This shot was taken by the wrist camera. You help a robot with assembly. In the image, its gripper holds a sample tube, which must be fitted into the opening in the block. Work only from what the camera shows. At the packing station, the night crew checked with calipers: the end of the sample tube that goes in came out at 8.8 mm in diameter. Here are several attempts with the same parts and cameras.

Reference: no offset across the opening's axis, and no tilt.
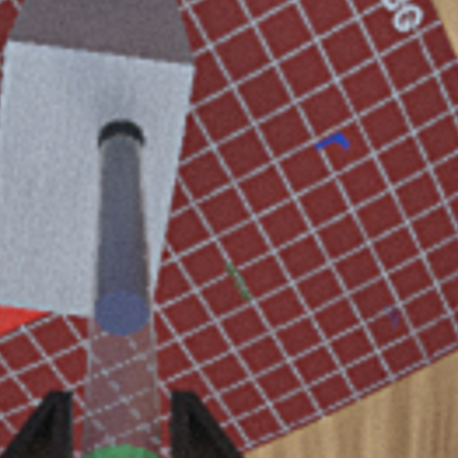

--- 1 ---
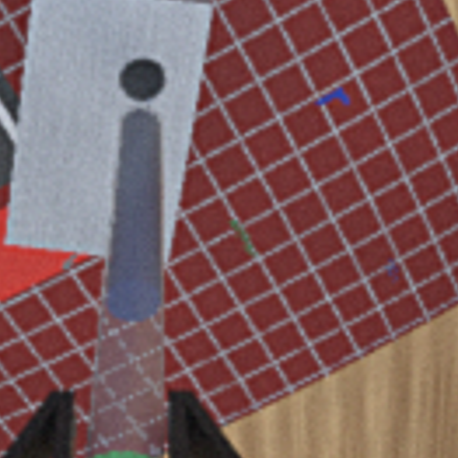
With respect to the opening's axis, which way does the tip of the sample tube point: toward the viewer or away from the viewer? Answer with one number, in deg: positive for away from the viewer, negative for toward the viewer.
-5

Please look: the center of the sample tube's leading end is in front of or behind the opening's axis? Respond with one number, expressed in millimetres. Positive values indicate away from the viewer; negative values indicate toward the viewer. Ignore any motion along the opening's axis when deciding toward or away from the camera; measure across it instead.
2.6

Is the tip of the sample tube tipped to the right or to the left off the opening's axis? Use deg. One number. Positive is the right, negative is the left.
5

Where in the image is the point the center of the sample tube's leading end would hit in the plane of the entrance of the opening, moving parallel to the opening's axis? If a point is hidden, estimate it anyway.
(136, 93)

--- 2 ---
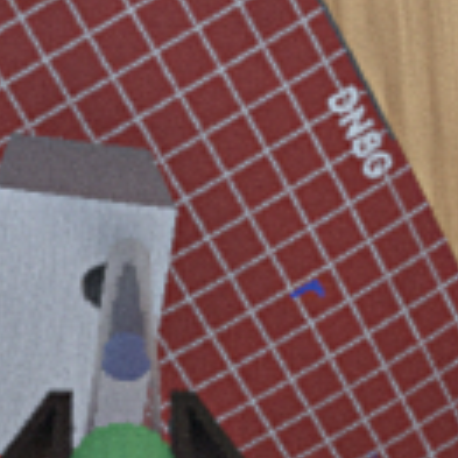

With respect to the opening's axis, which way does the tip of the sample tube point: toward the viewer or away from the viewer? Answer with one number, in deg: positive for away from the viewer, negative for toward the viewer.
4

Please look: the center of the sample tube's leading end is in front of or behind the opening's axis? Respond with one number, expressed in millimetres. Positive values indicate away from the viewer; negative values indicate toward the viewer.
-5.6

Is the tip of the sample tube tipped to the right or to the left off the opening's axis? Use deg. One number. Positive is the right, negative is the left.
3

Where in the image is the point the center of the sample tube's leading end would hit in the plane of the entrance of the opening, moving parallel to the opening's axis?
(128, 257)

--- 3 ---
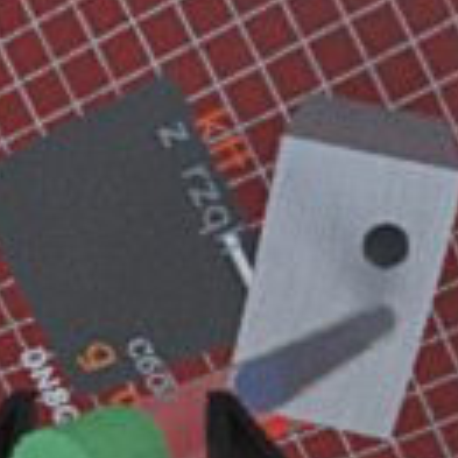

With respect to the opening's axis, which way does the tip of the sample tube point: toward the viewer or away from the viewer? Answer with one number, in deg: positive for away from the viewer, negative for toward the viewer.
12

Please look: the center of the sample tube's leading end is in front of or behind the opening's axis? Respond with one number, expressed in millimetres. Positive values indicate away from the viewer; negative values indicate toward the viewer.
12.5

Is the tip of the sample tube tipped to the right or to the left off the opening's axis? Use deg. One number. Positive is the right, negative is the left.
16

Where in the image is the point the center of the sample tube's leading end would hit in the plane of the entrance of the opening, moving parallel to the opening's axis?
(380, 305)

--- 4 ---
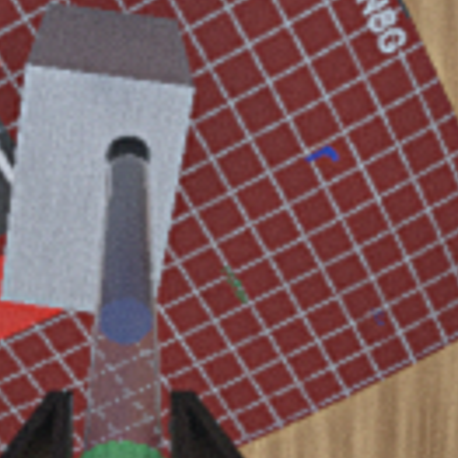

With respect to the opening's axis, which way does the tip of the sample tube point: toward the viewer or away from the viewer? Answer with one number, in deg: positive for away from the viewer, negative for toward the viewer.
2

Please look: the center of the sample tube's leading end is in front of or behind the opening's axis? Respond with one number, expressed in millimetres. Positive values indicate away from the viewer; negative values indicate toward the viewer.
-6.4

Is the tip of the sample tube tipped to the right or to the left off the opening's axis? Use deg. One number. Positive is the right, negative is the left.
1

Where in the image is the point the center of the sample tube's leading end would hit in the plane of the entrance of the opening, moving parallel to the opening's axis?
(127, 129)

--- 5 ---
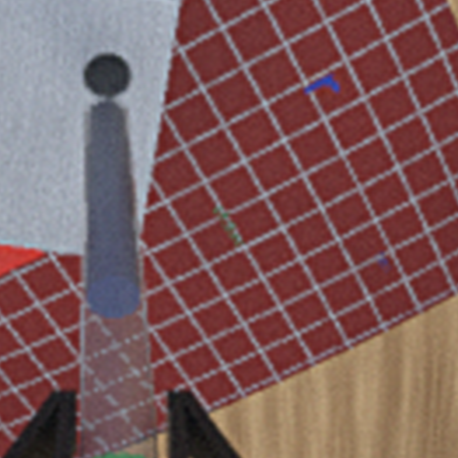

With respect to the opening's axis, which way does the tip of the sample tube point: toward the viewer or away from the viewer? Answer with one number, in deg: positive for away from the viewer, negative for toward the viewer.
-3

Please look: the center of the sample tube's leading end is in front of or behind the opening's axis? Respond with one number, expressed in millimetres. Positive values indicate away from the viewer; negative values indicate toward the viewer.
3.8

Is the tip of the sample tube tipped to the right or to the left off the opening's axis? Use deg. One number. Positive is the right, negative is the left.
-2

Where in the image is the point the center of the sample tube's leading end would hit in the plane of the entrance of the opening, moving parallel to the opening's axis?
(107, 94)

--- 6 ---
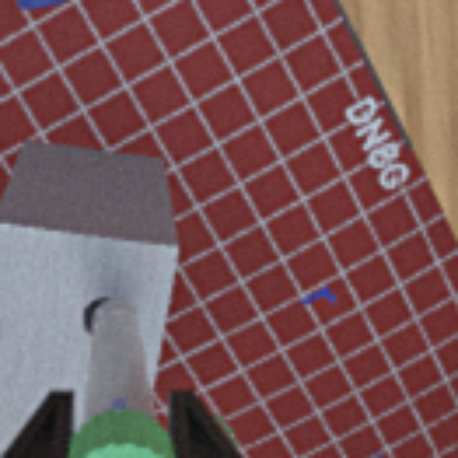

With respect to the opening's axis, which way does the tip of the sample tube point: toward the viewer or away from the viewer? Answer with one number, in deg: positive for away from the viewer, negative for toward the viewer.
17

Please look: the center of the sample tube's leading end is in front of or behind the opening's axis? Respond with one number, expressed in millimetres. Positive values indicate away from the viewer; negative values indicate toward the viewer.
-1.4

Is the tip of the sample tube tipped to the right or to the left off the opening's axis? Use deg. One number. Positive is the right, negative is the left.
0

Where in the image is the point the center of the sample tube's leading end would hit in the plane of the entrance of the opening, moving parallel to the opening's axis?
(115, 313)

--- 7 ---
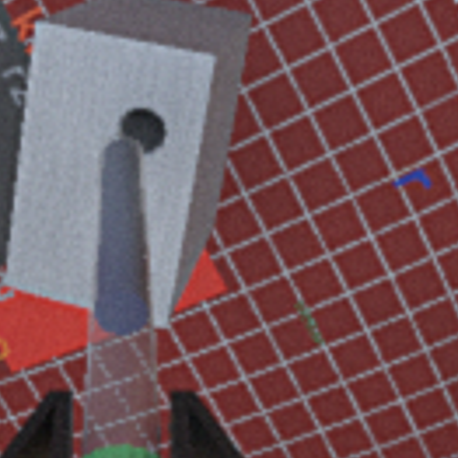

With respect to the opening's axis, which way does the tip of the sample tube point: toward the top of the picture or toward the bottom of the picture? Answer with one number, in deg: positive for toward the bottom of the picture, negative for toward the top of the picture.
-6

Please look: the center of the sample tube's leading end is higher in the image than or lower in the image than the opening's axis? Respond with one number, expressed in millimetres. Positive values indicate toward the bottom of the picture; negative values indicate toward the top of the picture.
3.0

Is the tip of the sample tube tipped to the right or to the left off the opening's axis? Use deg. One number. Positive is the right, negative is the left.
-15

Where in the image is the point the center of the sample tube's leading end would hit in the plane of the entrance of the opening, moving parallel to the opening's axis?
(129, 144)
